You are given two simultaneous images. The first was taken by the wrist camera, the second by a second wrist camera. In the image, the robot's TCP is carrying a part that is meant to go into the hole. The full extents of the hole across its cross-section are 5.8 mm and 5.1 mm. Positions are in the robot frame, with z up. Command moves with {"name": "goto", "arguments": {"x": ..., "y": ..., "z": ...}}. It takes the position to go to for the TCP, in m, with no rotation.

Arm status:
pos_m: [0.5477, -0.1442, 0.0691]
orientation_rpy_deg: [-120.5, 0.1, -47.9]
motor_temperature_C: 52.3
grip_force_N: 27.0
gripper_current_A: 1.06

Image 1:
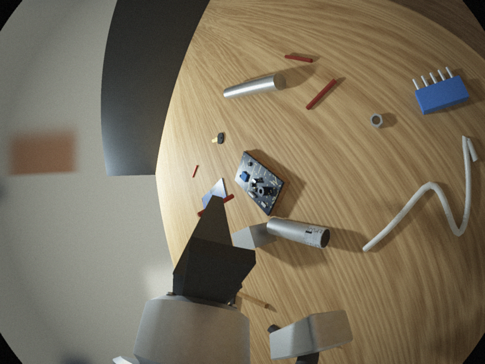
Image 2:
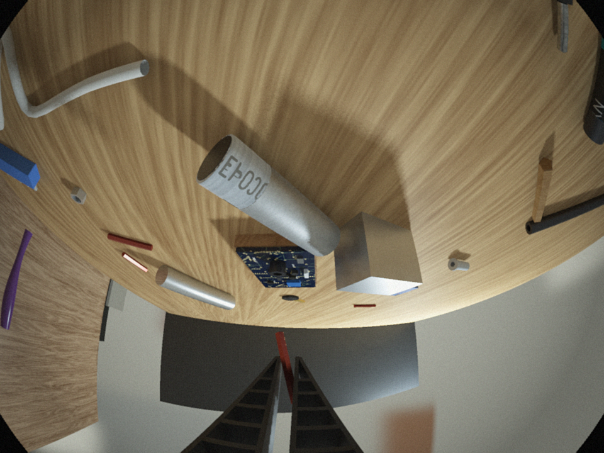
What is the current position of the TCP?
[0.5477, -0.1442, 0.0691]

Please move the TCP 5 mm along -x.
{"name": "goto", "arguments": {"x": 0.5427, "y": -0.1442, "z": 0.0691}}
